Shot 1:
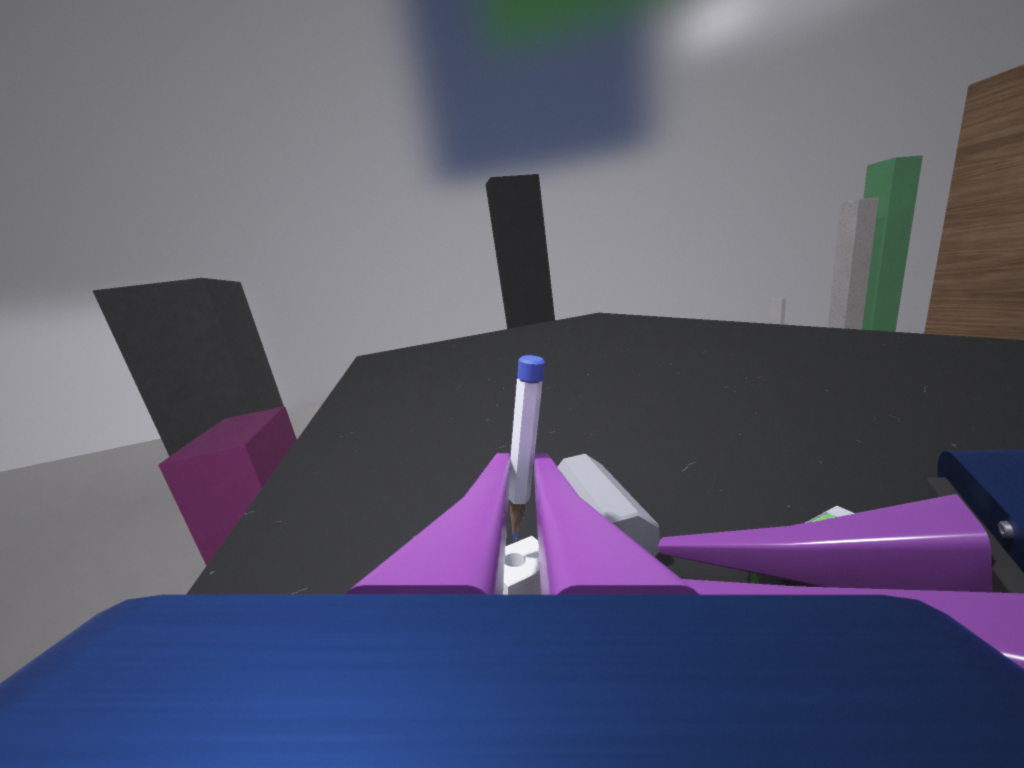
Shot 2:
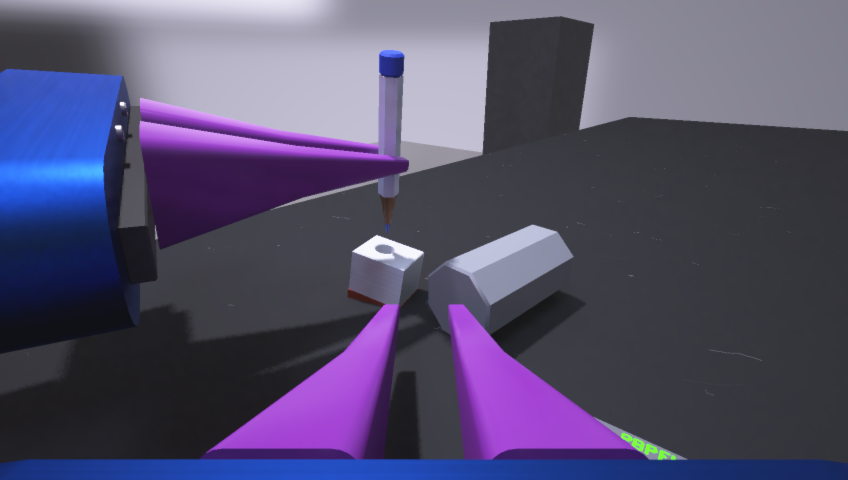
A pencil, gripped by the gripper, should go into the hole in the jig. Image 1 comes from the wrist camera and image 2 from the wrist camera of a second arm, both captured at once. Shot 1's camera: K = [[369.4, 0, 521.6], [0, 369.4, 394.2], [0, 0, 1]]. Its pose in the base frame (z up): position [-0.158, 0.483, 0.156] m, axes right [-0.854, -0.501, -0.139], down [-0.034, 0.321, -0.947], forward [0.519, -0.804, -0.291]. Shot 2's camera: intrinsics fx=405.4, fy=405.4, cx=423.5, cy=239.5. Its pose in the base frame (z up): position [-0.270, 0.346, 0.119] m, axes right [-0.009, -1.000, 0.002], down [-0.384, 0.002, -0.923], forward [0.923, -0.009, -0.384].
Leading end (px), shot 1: (514, 540)
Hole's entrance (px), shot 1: (514, 559)
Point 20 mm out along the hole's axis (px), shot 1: (514, 521)
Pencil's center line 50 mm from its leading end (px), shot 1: (523, 448)
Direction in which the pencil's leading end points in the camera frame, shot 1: [-0.08, 0.94, 0.34]
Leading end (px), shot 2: (387, 232)
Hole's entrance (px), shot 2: (385, 248)
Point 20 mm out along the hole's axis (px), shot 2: (389, 215)
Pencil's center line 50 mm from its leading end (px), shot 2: (389, 145)
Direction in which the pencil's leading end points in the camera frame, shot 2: [-0.07, 0.82, 0.57]
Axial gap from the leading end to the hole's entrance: 10 mm
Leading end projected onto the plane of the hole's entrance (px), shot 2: (385, 248)
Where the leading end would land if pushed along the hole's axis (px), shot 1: (514, 558)
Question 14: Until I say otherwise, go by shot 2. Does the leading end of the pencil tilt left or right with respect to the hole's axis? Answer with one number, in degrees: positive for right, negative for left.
+5
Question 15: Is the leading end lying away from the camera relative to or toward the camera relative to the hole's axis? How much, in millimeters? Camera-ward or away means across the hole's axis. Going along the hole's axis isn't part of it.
0 mm
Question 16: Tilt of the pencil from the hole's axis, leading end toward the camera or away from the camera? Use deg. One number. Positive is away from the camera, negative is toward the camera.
+8
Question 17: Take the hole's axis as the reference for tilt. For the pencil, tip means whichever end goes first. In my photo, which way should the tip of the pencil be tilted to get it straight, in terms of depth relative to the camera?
Toward the camera
